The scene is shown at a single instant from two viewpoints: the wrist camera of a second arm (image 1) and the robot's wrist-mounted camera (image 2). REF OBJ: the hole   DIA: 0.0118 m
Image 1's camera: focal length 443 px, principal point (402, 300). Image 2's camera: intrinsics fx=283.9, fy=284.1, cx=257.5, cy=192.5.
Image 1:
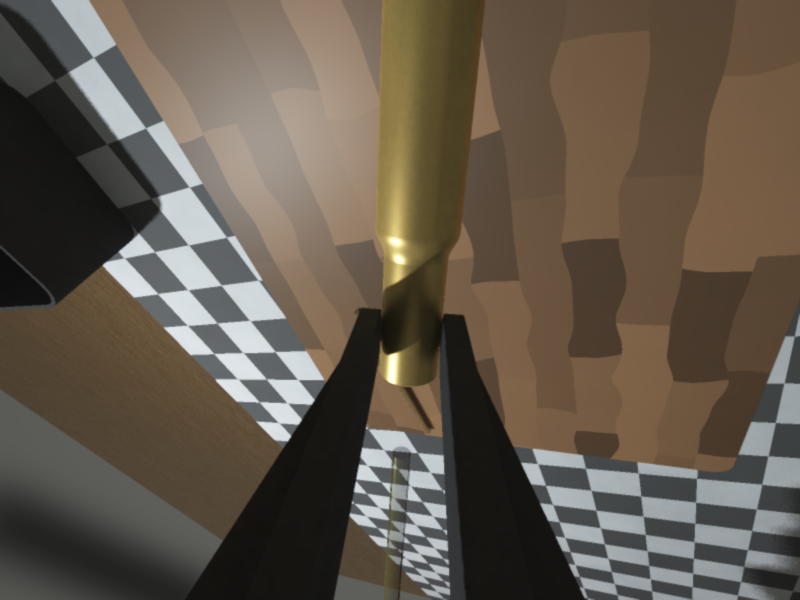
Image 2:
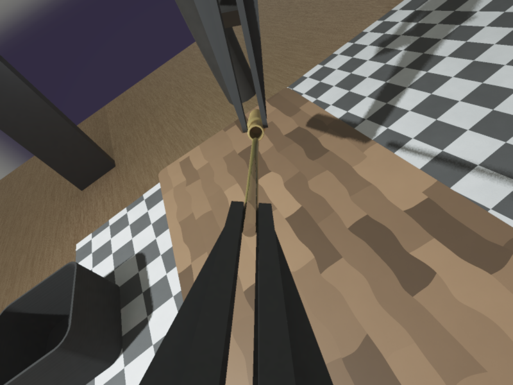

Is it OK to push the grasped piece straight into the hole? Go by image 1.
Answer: Yes. It's lined up and straight, so push it straight in.
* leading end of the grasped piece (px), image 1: (401, 452)
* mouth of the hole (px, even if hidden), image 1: (408, 371)
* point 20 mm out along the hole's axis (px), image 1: (404, 434)
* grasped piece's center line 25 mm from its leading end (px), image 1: (397, 517)
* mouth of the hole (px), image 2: (255, 133)
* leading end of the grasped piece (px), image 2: (255, 141)
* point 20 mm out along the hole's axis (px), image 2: (255, 137)
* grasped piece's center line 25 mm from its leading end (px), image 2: (255, 147)
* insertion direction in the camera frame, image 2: [0.00, -0.37, 0.93]
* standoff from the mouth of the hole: 28 mm
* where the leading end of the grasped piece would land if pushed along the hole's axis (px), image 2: (255, 134)
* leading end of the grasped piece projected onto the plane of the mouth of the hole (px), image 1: (407, 368)
